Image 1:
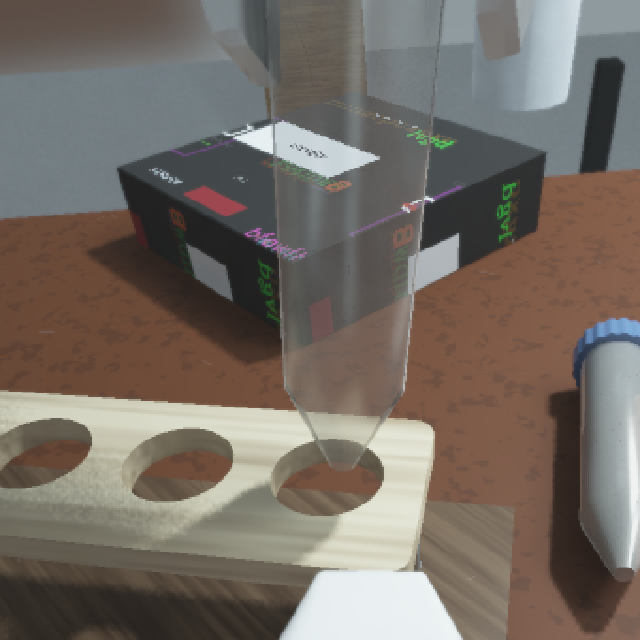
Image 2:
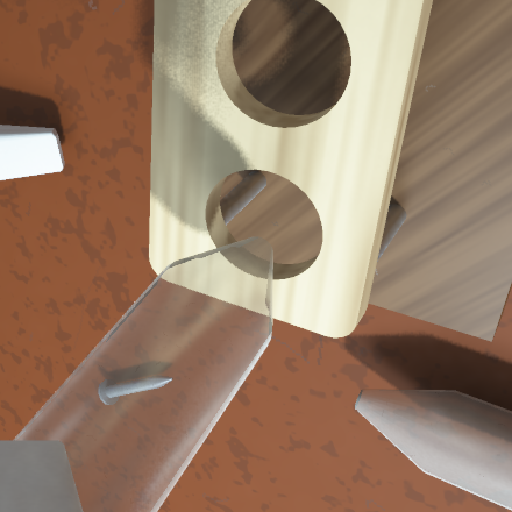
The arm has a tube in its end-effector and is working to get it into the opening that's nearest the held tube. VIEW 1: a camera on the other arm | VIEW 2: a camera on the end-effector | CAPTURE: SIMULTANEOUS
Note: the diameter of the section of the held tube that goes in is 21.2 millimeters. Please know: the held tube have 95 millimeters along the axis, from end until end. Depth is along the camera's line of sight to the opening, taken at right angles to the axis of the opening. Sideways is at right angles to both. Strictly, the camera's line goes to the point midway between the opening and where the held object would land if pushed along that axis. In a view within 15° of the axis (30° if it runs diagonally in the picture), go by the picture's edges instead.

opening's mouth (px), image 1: (327, 475)
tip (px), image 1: (342, 462)
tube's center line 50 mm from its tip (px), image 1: (350, 200)
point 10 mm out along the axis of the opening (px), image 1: (321, 435)
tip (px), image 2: (259, 248)
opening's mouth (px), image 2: (261, 226)
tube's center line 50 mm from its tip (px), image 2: (114, 436)
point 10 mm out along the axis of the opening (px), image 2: (238, 250)
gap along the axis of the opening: 0.28 cm
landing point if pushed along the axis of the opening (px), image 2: (265, 241)
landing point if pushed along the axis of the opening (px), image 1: (343, 472)
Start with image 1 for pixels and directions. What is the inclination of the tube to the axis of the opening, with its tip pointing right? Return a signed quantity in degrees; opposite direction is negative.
-6
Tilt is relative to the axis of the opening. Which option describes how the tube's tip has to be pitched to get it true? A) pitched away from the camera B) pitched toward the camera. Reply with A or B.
B
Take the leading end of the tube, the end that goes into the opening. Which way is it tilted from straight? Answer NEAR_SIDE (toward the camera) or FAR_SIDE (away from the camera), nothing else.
FAR_SIDE
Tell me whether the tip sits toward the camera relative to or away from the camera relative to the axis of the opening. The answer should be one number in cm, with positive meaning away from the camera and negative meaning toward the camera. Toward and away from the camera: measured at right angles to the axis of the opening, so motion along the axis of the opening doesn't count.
+0.02
